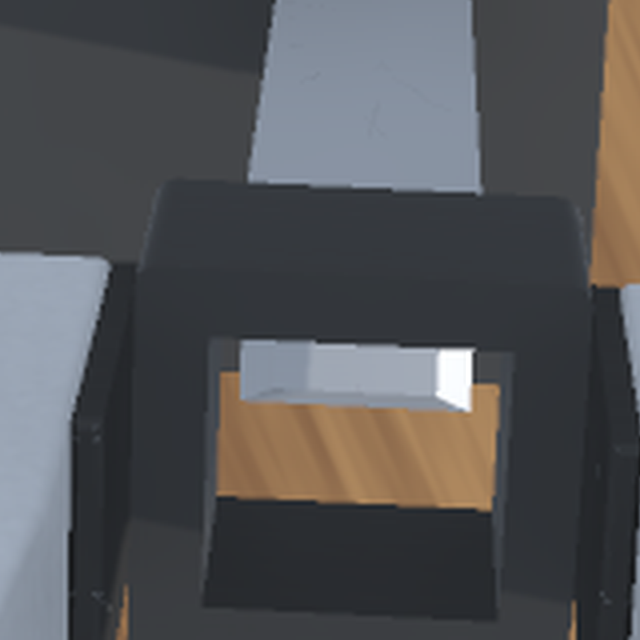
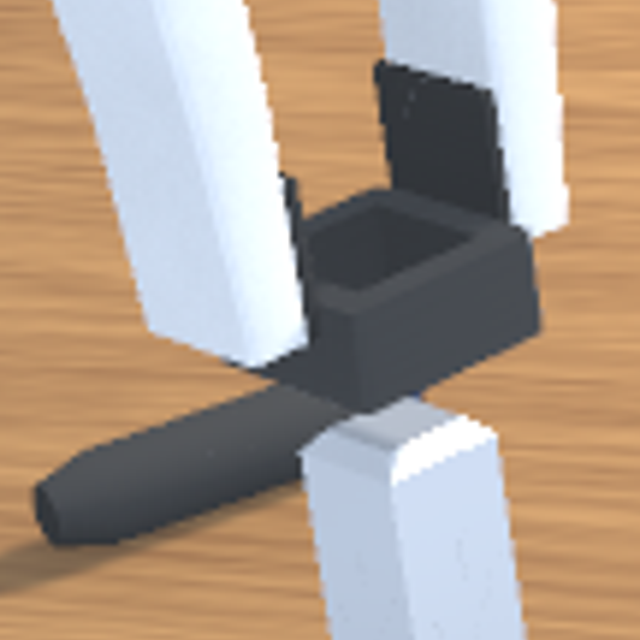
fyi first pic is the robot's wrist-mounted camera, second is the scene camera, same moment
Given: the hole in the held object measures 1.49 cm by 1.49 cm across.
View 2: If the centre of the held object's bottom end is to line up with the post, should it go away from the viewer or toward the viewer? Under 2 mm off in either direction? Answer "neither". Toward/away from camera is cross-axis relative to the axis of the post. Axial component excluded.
neither
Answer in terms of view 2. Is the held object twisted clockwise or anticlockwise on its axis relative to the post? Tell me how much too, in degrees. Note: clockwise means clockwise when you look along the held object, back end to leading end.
0°
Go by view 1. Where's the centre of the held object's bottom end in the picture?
[360, 378]
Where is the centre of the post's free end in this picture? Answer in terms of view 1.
[358, 317]
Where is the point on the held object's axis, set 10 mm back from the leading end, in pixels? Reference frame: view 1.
[355, 479]
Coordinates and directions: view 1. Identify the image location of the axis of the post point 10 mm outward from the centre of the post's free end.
[353, 408]
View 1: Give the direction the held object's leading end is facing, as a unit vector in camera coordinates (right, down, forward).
[0.02, -0.24, 0.97]
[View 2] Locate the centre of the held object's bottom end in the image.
[382, 348]
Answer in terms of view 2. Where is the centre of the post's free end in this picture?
[394, 423]
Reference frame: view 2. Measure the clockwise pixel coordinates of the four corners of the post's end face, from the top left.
[326, 429], [399, 394], [463, 416], [389, 452]
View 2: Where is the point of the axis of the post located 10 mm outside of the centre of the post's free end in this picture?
[379, 326]
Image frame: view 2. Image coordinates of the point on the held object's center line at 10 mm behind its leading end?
[367, 249]
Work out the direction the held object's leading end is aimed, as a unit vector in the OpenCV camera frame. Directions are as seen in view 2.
[0.13, 0.87, 0.48]
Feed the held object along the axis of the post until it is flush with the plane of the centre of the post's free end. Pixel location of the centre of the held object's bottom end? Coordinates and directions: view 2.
[393, 421]
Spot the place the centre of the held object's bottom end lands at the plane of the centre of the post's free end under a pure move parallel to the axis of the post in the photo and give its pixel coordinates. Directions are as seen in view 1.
[363, 310]
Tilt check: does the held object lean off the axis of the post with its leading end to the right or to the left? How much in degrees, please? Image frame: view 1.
0°
